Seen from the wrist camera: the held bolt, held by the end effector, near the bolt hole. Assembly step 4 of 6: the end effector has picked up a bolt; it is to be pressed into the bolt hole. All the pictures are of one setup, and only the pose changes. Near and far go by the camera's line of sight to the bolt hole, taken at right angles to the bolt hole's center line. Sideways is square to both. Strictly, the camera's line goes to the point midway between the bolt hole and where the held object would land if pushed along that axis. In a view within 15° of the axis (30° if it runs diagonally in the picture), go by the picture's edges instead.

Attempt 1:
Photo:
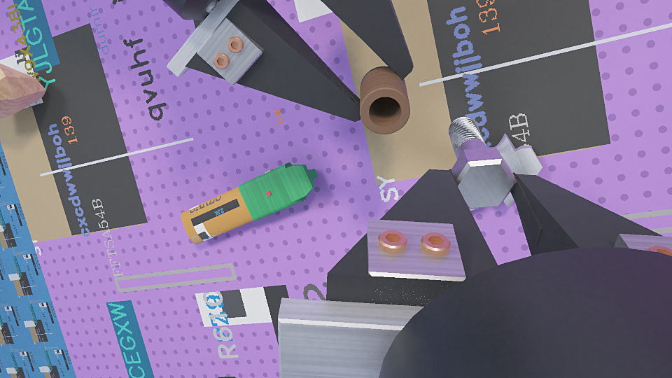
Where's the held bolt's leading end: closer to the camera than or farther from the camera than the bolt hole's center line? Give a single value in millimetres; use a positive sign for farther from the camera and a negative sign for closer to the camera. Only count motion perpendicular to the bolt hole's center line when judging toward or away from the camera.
10.7

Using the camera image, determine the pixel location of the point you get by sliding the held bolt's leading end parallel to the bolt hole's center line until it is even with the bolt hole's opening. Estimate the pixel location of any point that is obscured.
(459, 121)

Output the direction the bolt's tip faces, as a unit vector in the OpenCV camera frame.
[0.05, -0.52, 0.85]

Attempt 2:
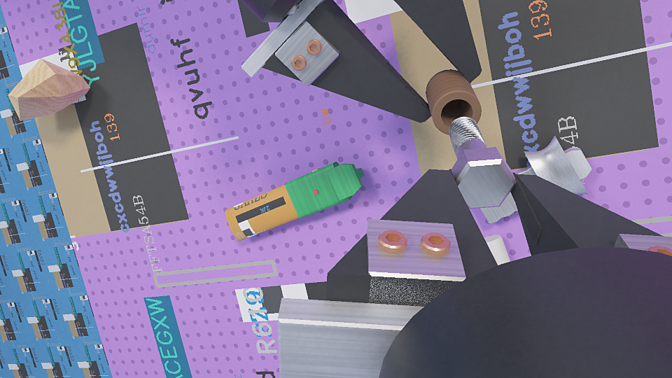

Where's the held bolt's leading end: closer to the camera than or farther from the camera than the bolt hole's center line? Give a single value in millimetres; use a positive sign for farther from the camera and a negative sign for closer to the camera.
0.0

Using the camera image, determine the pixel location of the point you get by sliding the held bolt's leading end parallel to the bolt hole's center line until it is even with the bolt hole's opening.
(456, 113)

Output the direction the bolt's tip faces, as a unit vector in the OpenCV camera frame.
[0.05, -0.52, 0.85]

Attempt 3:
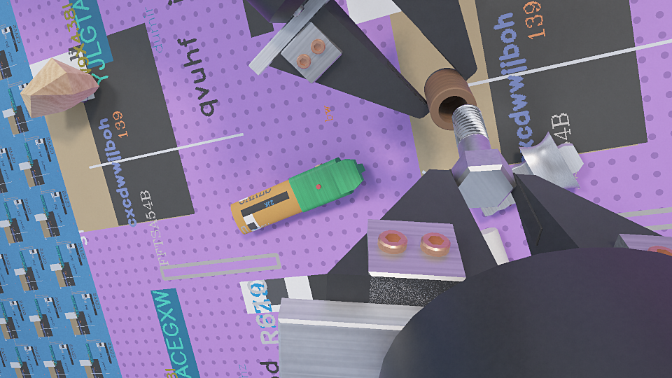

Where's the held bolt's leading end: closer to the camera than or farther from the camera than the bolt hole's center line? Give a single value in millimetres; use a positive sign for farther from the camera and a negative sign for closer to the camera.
-7.0

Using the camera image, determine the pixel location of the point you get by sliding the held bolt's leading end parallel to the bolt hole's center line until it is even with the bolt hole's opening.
(455, 90)

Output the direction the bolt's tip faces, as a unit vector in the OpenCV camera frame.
[0.06, -0.65, 0.76]

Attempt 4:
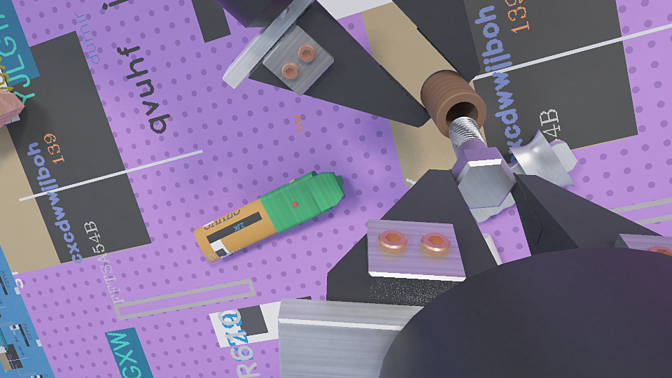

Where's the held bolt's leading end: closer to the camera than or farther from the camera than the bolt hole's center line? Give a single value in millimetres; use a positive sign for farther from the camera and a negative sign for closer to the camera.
2.2

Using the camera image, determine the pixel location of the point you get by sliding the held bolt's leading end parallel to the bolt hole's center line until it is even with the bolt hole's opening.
(459, 125)

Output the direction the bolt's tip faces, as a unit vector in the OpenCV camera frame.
[0.05, -0.52, 0.85]

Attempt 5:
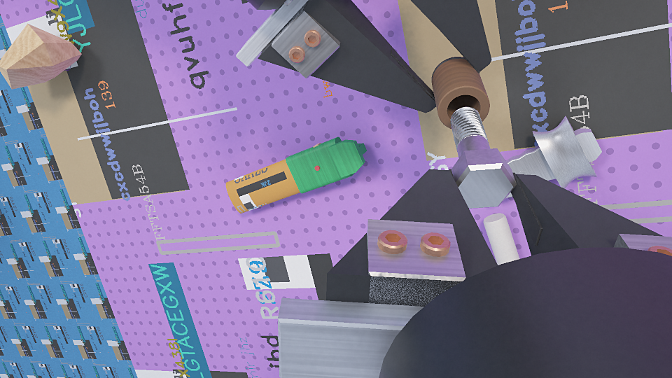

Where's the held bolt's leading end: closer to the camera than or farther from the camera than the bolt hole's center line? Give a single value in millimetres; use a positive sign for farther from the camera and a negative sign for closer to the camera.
0.2

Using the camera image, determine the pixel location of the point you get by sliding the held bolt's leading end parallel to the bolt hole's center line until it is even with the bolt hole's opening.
(462, 110)

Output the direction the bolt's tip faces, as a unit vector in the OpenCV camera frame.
[0.05, -0.62, 0.78]

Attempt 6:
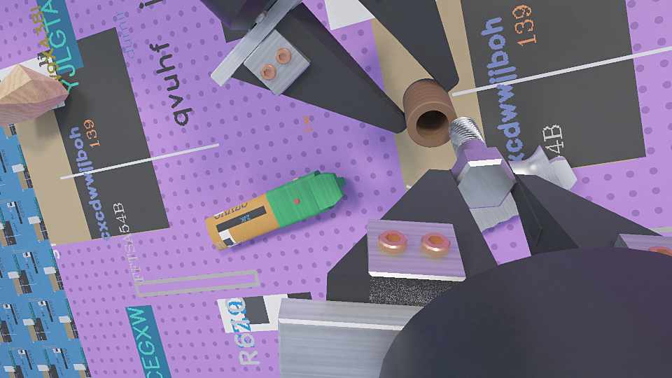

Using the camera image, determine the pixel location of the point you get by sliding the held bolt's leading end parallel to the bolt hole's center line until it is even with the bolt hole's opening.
(460, 124)

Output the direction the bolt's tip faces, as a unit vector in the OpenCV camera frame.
[0.05, -0.52, 0.85]

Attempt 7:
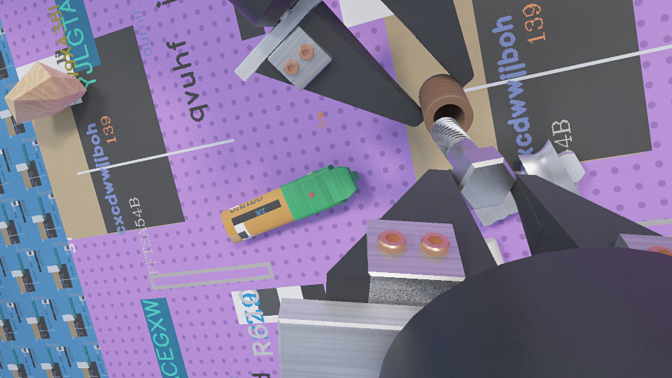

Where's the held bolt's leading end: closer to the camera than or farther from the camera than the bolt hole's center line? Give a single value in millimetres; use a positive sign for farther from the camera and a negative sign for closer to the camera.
-3.0

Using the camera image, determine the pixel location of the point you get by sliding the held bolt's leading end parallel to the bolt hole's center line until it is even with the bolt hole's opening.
(439, 114)

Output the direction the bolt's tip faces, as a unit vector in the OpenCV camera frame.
[-0.15, -0.51, 0.85]
